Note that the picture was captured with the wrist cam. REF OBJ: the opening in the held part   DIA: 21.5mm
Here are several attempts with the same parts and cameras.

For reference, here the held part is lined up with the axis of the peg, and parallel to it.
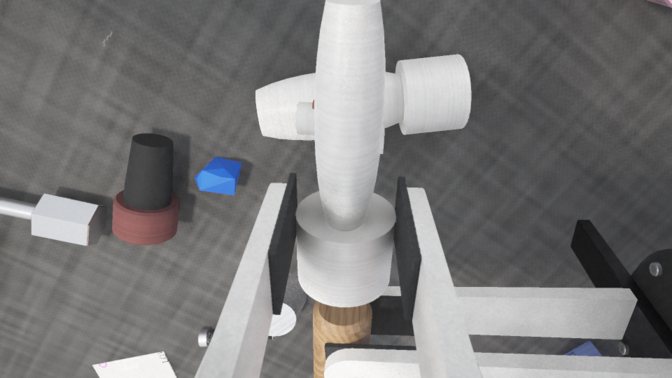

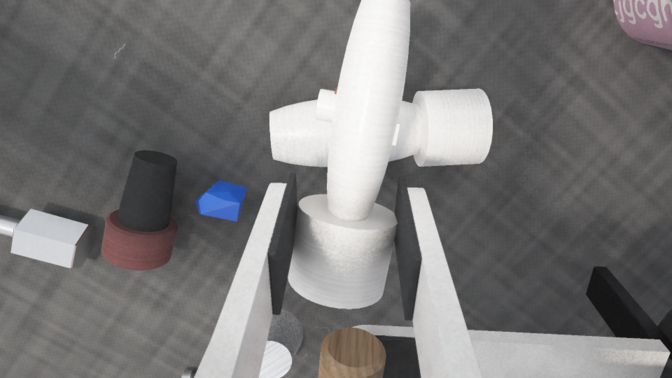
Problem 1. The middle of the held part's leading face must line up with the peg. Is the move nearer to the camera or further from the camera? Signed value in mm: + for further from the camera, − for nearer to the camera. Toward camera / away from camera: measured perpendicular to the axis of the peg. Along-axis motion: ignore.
-7.3
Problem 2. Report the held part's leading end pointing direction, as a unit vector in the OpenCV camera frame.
[-0.16, 0.95, 0.27]

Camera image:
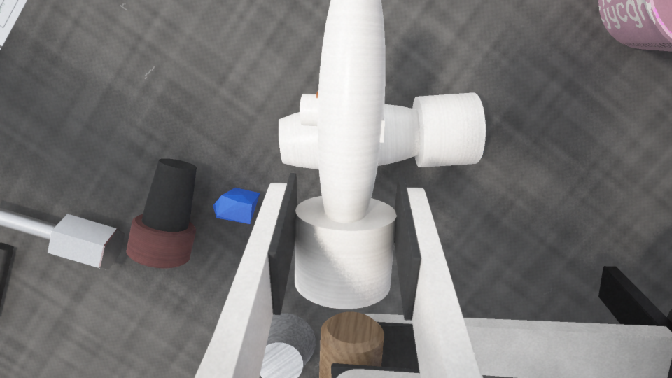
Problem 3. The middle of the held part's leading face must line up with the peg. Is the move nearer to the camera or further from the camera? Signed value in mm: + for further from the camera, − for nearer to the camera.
-0.2
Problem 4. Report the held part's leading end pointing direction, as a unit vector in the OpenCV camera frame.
[-0.04, 0.95, 0.31]

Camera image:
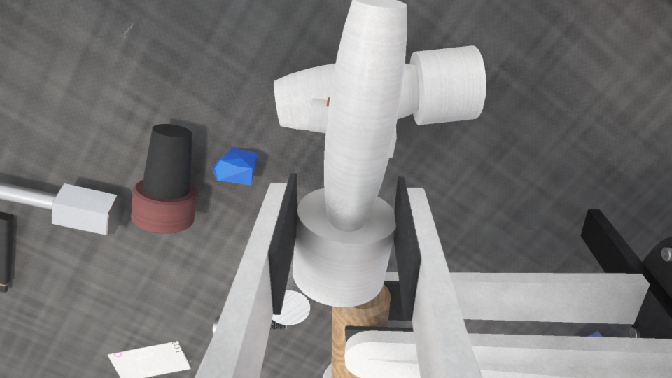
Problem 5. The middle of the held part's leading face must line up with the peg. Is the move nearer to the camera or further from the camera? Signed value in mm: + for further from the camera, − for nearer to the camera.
5.8
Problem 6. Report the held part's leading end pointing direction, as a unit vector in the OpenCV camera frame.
[-0.11, 0.85, 0.51]

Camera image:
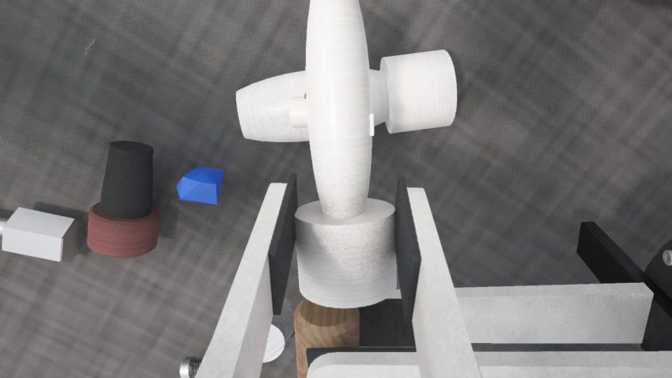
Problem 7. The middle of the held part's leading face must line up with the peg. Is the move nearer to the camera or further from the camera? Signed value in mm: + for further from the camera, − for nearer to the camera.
-1.7
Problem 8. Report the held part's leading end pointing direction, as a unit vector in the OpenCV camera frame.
[0.05, 0.97, 0.22]

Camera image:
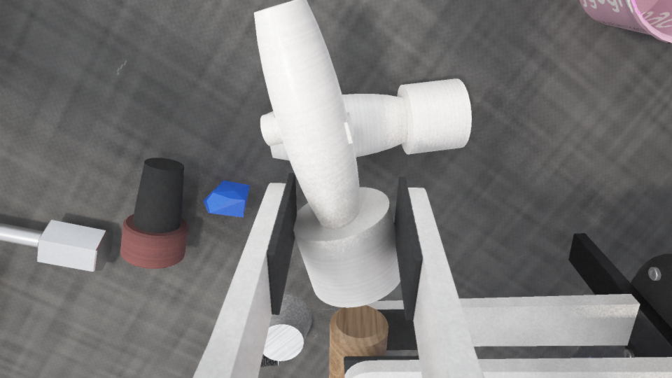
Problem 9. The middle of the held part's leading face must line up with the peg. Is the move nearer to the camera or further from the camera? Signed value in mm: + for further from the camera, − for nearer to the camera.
3.0
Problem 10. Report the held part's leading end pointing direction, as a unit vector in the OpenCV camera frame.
[0.25, 0.87, 0.43]

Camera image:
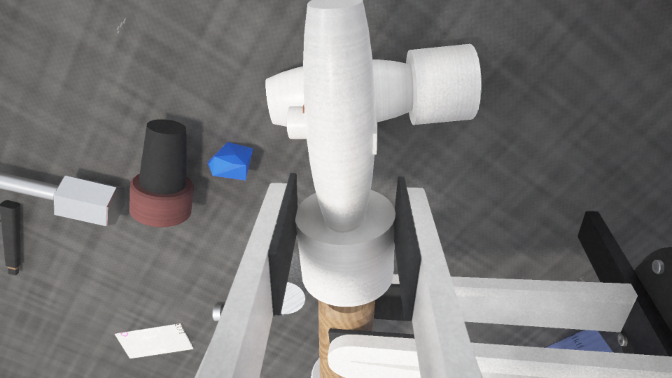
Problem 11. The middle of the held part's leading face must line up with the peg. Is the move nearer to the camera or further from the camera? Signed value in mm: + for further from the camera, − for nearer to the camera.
4.9
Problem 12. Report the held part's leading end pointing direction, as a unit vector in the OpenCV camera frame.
[0.05, 0.85, 0.53]
